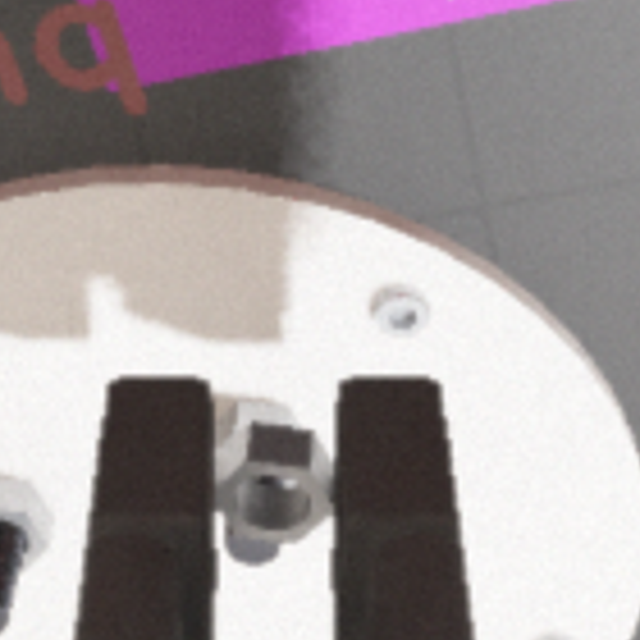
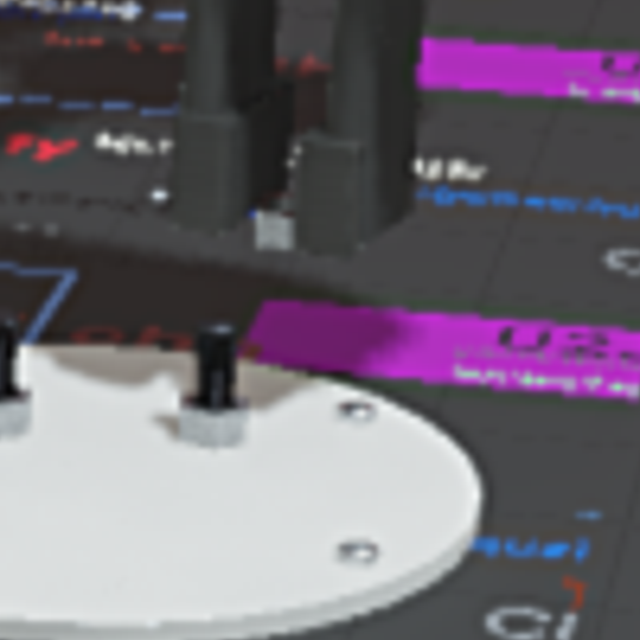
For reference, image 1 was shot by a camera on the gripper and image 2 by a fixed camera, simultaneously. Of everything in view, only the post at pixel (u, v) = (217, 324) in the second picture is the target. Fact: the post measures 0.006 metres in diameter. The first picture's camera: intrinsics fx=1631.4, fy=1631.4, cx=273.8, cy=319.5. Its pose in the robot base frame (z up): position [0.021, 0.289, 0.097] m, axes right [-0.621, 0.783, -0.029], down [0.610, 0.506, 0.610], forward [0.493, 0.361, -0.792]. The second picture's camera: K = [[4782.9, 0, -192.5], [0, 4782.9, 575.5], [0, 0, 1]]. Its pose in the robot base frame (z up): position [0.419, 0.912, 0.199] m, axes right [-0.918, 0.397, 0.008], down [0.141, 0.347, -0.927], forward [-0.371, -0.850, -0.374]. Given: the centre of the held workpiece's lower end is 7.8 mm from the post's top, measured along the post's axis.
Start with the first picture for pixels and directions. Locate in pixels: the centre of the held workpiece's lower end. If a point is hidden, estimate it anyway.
(276, 460)
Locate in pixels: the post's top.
(252, 547)
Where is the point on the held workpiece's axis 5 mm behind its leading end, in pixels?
(272, 502)
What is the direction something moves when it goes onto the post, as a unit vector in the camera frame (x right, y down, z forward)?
[0.03, -0.61, 0.79]
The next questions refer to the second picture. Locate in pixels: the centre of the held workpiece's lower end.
(290, 238)
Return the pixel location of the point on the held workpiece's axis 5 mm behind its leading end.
(289, 204)
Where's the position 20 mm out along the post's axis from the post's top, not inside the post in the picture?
(223, 187)
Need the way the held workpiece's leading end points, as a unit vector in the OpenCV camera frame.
[0.06, 0.91, 0.40]
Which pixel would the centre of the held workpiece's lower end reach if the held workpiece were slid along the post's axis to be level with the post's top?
(287, 290)
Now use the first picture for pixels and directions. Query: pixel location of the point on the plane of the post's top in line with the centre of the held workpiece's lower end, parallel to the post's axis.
(279, 403)
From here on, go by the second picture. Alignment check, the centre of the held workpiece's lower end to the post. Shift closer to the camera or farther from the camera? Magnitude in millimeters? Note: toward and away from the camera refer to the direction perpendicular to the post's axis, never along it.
closer, 16.4 mm
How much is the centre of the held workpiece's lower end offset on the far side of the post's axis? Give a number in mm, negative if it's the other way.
+16.4
